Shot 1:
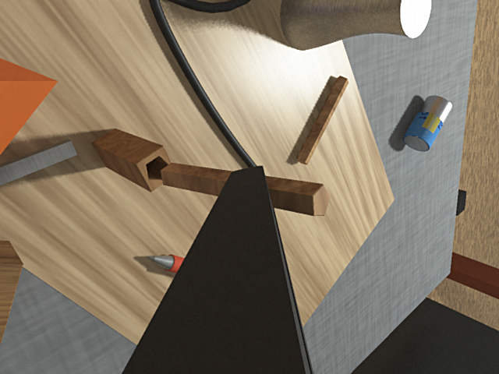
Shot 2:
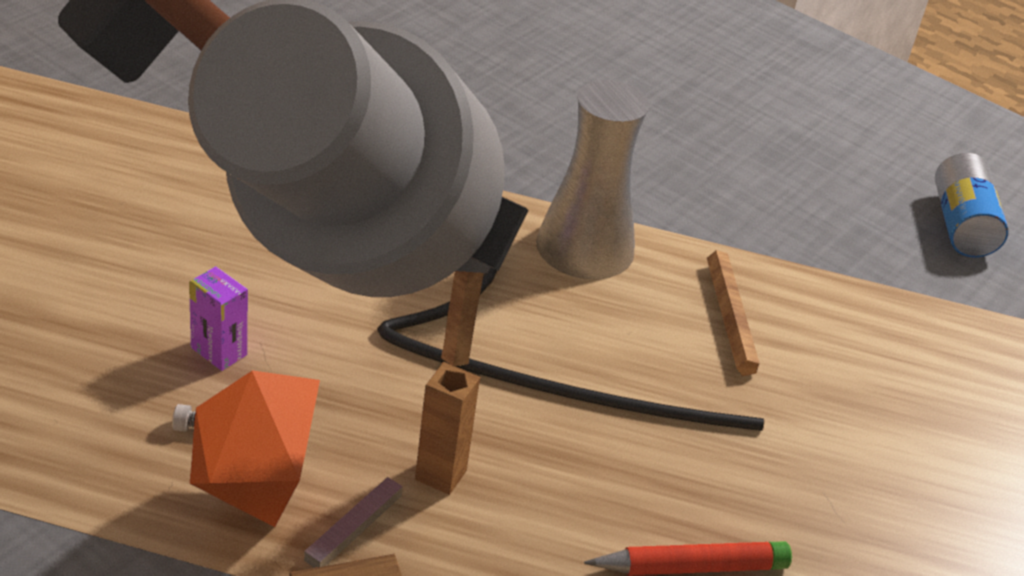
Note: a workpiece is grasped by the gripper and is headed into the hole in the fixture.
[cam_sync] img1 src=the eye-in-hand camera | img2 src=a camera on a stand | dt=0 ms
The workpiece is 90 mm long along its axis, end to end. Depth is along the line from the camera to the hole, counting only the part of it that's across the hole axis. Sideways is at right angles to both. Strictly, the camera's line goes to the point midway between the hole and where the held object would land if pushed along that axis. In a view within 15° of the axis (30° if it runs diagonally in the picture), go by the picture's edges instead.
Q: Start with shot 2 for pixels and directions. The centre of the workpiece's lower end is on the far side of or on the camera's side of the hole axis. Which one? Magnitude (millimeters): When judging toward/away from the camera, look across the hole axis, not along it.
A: 0.0 mm

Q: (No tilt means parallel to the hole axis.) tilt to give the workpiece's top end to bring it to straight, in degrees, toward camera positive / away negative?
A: +9°

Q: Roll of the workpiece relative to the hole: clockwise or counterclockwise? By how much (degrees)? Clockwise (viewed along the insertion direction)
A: Clockwise, 3 degrees

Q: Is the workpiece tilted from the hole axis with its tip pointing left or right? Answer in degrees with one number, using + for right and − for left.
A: -1
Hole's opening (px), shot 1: [157, 169]
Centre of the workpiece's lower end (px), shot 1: [169, 175]
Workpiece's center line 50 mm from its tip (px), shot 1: [241, 187]
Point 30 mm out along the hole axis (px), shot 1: [187, 183]
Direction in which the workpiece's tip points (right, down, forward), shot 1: [-0.74, -0.13, 0.66]
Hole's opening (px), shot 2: [453, 380]
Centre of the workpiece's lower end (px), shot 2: [455, 359]
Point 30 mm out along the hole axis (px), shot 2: [459, 331]
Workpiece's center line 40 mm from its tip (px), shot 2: [467, 282]
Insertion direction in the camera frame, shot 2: [-0.12, 0.75, 0.65]
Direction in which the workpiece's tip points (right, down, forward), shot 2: [-0.15, 0.84, 0.52]
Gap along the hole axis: 13.4 mm
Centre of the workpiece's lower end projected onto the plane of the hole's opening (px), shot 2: [452, 380]
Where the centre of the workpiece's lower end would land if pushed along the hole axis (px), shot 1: [157, 169]
